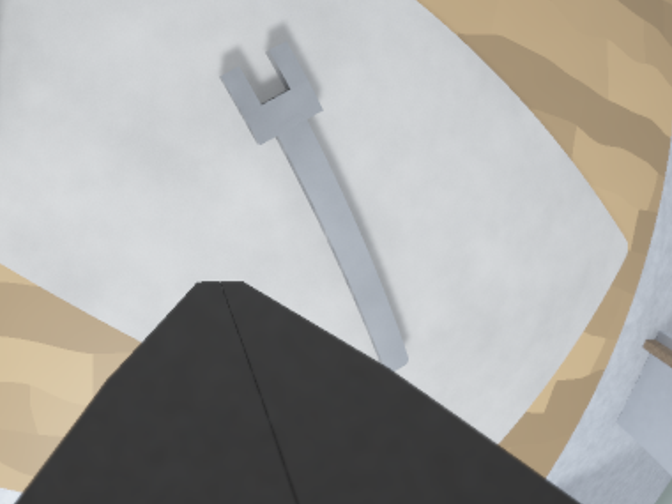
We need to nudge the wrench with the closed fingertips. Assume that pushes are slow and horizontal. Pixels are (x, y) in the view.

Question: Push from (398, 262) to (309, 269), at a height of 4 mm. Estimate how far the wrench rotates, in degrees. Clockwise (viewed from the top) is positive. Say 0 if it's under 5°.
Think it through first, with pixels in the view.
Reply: In the view, it goes mostly left.
The center of mass is at (334, 216).
The push's line passes below the center of mass.
Pushing left, below the center of mass, turns it clockwise.
Answer: 25
